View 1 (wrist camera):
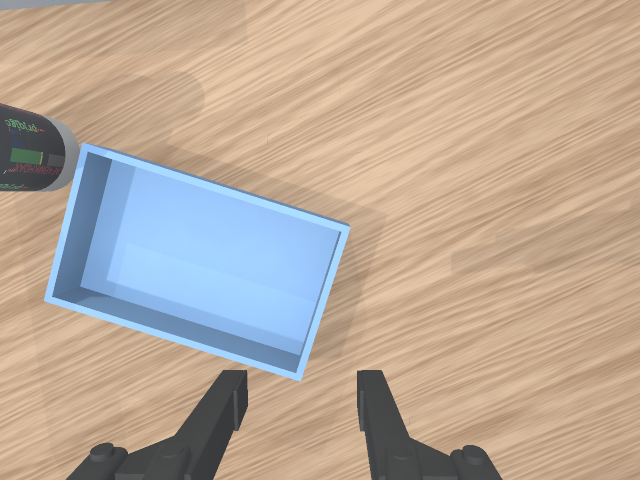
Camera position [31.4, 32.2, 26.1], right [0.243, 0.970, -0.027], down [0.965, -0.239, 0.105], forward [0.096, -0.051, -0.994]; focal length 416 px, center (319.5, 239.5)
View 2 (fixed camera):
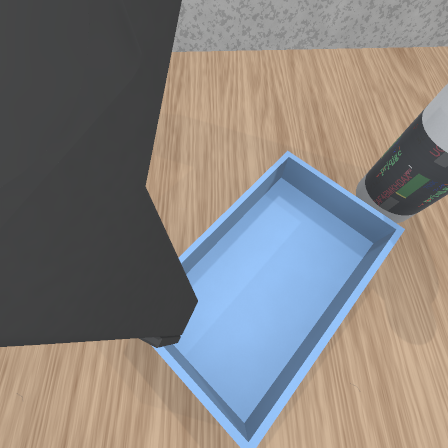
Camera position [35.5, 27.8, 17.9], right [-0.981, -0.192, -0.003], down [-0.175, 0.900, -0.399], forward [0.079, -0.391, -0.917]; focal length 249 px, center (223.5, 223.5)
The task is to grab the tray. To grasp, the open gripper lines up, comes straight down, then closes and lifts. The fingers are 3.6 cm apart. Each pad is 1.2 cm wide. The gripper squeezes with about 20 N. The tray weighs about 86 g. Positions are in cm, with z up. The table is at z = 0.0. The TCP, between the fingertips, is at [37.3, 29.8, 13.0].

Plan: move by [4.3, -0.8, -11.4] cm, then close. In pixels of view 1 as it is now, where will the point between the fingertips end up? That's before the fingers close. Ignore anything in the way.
[319, 371]

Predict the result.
A finger hits the tray on the way in.

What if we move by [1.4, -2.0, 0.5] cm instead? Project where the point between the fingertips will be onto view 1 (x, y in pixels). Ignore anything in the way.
[253, 448]
